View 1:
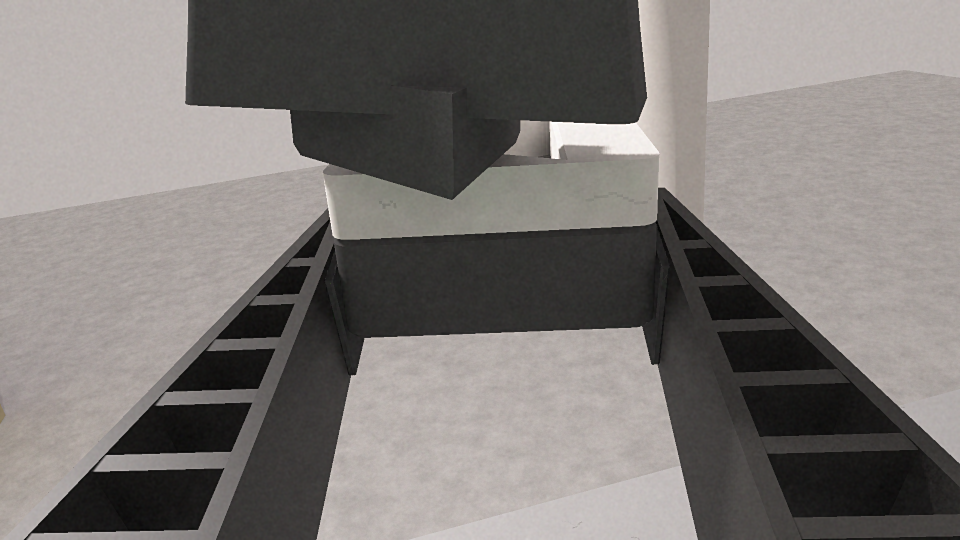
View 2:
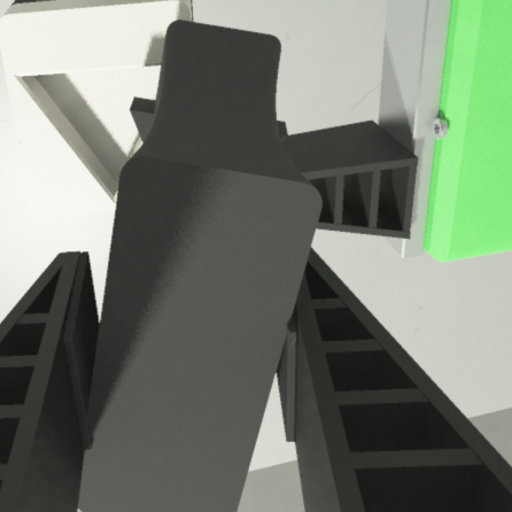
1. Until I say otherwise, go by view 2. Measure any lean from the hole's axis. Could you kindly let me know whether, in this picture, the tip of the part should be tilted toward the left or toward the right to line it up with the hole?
The tip should be tilted toward the left.

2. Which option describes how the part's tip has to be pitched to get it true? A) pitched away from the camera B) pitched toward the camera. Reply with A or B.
B

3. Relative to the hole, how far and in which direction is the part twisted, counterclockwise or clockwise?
It's twisted 13.1° clockwise.

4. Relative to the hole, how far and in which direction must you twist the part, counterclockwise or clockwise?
Twist it 13.1° counterclockwise.

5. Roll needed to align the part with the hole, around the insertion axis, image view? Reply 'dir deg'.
ccw 13.1

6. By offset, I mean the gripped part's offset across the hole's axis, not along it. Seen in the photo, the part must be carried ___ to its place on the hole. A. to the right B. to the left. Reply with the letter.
B

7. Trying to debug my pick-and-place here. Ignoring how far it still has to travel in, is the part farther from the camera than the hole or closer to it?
Farther
